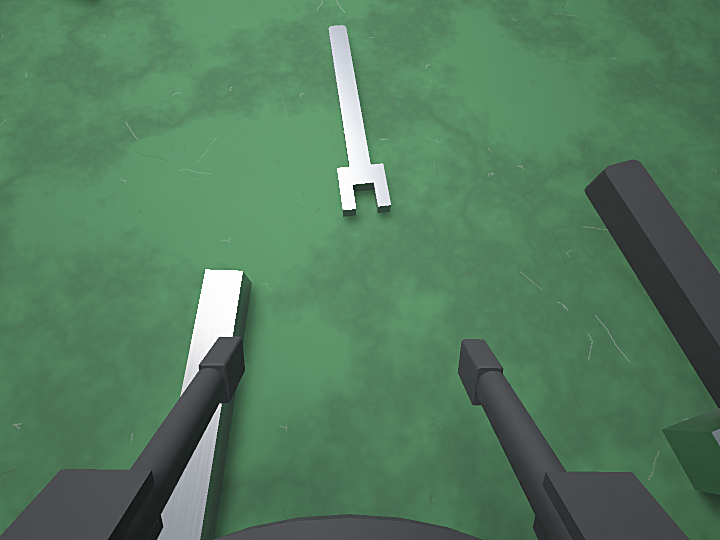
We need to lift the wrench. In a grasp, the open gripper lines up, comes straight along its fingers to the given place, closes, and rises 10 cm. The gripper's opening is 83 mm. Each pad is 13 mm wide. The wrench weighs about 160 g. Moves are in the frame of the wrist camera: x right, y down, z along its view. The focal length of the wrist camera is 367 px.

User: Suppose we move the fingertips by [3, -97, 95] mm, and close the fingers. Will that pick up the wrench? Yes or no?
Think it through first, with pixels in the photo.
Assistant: Open fingertips: [295, 169] and [424, 172]
Their height above the table: 10 mm
Way in: clear.
The fingers overlap it by 3 mm from their tips.
Width at the pads: 30 mm
Once gripped, the pads press on it about 5° from head-on.
Weight: about 160 g
Center of mass: [351, 118]
The pads can hold that.
Answer: Yes
